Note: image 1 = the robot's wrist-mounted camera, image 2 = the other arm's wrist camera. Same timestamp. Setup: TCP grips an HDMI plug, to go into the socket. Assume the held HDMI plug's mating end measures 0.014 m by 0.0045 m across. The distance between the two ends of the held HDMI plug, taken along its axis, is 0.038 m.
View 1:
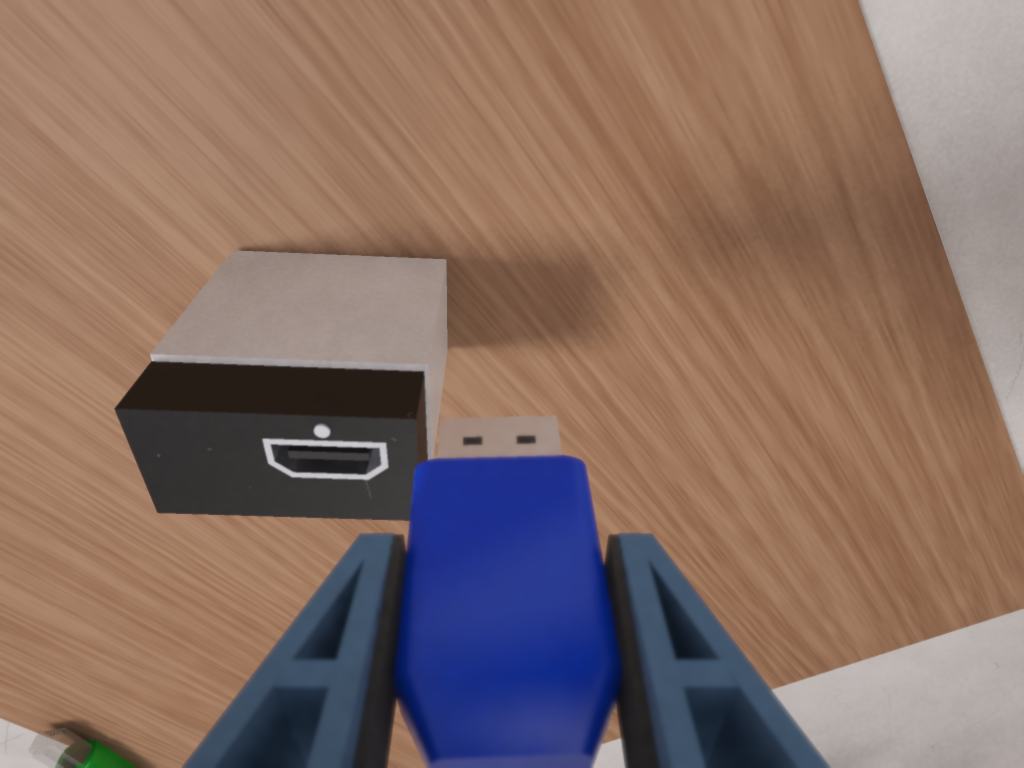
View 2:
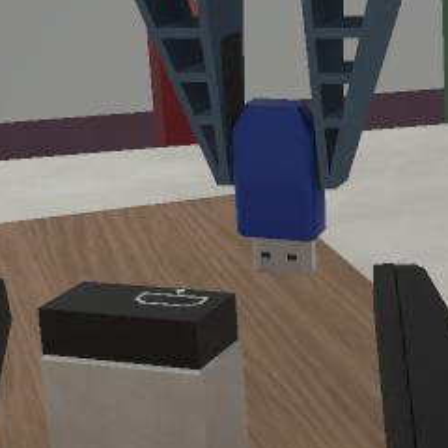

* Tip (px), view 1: [498, 429]
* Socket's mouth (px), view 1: [327, 459]
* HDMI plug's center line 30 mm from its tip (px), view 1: [507, 666]
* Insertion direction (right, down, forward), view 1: [0.00, -0.60, 0.80]
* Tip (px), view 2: [283, 270]
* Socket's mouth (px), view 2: [169, 299]
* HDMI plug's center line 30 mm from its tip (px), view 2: [277, 140]
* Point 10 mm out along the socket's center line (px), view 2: [165, 256]
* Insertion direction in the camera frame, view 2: [0.05, 0.96, 0.29]
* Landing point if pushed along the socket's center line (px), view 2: [284, 292]
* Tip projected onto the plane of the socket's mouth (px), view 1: [498, 404]
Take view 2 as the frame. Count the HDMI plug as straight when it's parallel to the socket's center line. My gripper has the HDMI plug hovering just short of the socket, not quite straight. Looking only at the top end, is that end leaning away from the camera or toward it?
Toward the camera.
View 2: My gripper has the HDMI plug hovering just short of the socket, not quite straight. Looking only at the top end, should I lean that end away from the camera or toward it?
Away from the camera.
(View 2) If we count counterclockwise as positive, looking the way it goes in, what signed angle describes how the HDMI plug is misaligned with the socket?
3°
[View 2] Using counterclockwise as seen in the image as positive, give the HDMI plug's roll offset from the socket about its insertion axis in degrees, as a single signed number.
3
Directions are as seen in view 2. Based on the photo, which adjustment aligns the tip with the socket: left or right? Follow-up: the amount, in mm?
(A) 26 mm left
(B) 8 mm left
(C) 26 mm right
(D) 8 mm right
A
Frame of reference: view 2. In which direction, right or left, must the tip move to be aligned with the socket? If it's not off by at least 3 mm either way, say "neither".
Left
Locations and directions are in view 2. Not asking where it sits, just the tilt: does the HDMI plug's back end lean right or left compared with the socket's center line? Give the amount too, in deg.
Right, 1°
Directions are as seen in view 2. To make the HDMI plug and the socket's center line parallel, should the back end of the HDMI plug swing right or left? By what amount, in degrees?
Left, 1°
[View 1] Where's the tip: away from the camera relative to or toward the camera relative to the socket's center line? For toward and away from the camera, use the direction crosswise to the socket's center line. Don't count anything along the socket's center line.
Toward
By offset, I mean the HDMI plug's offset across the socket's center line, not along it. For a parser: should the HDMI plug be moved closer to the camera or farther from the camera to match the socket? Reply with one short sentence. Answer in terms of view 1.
It should be moved farther from the camera.
